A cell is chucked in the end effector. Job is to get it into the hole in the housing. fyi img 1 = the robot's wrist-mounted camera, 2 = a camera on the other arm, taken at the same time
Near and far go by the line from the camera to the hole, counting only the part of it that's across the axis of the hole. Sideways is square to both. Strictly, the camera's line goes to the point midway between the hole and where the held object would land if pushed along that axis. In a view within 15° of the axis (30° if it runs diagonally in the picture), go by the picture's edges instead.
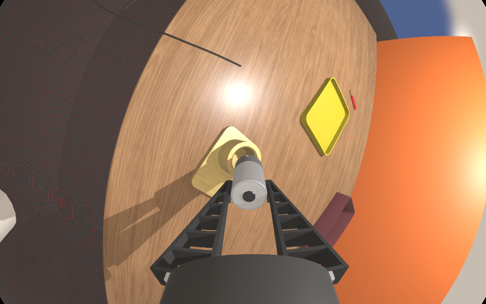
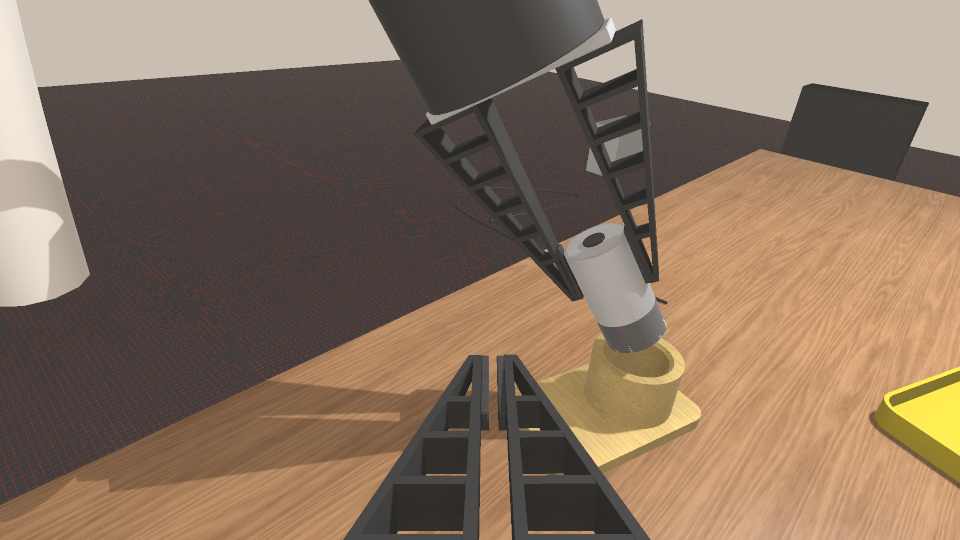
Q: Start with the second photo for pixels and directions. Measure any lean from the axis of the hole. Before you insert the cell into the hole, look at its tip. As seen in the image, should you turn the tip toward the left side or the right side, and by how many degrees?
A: The left side, 29 degrees

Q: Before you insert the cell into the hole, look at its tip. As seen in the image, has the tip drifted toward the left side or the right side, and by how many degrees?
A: The right side, 29 degrees

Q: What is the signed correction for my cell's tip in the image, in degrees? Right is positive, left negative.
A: -29°

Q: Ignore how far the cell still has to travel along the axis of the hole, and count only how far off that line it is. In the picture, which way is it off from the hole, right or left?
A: left

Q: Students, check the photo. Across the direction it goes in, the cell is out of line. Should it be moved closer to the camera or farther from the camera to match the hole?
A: Farther
